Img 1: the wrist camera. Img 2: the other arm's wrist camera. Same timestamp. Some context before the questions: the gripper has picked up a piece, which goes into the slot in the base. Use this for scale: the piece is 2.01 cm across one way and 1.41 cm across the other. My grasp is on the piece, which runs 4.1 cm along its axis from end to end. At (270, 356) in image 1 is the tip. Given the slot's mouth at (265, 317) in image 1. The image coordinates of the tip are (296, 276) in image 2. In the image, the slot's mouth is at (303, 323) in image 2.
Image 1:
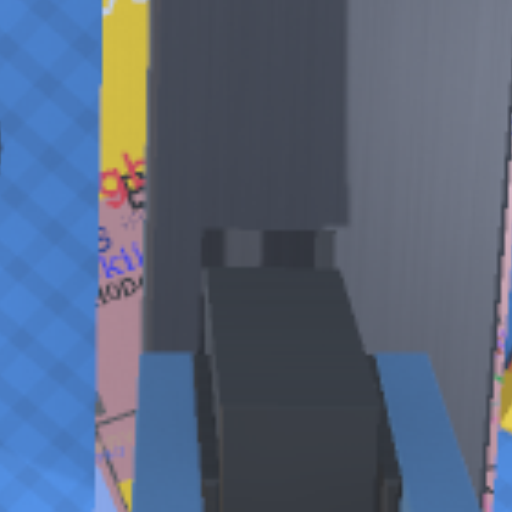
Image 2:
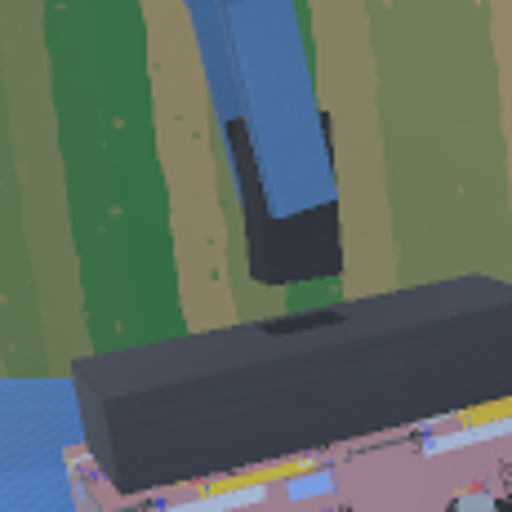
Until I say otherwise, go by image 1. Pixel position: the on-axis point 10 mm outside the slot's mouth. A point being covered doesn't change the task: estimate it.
(271, 351)
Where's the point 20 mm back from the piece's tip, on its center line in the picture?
(283, 426)
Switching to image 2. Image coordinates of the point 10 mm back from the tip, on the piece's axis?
(292, 236)
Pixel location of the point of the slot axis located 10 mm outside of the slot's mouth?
(297, 284)
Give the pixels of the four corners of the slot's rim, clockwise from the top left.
(255, 325), (330, 309), (351, 319), (274, 337)
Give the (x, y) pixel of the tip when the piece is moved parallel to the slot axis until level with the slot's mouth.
(303, 322)
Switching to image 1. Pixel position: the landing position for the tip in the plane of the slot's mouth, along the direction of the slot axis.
(263, 316)
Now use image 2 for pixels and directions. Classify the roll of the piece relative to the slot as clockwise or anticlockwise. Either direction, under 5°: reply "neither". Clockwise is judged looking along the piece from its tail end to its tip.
neither
